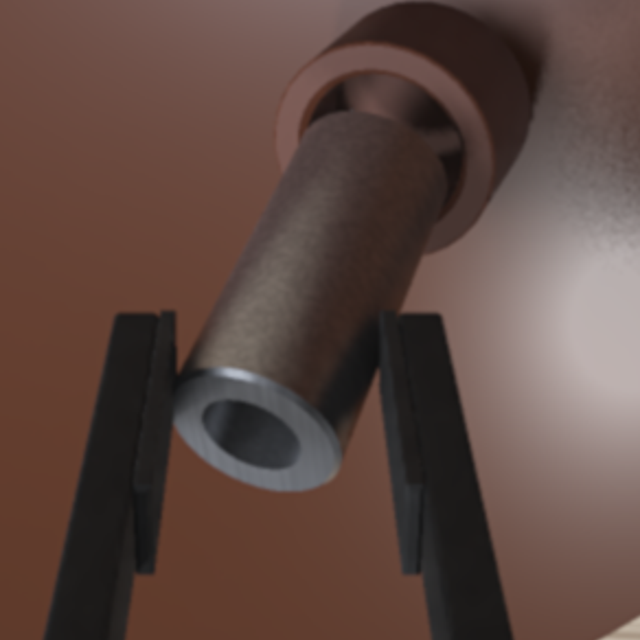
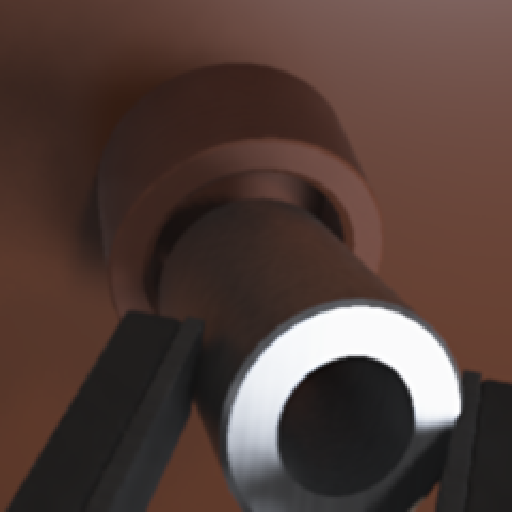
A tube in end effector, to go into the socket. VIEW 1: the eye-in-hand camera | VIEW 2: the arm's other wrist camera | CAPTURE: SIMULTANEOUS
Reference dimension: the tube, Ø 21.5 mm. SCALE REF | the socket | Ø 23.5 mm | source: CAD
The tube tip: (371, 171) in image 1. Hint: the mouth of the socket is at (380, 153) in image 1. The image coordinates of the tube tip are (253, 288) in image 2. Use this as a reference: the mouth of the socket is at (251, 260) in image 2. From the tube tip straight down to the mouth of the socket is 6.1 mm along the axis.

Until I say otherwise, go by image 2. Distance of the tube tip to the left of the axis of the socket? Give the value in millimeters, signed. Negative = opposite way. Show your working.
Tip at (253, 288), socket at (251, 260)
Gap along the axis ≈ 6.1 mm
Pushed straight in, it lands at (245, 260)
Its miss has a component of 6.2 px to the left
Scale that way ≈ 8.56 px/mm
Offset = 6.2 / 8.56 = 0.7 mm
Answer: 0.7
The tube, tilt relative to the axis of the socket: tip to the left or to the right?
left
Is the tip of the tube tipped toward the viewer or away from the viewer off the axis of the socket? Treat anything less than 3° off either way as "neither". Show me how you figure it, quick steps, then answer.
Tip at (253, 288)
30 mm back along its center line: (307, 367)
If it were straight, that would be at (301, 461)
The difference has a component of 74.7 px toward the viewer
At about 8.01 px/mm, that's 74.7 / 8.01 = 9.3 mm
Its back end leans asin(9.3 / 30) = 18° that way, so its tip points away from the viewer
Answer: away
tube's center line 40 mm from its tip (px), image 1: (269, 394)
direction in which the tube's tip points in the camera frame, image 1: [0.35, -0.61, 0.71]
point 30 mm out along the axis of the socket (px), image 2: (297, 421)
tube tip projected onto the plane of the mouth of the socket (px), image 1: (385, 155)
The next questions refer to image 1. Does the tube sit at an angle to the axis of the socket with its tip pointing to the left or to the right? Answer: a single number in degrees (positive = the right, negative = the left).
-1
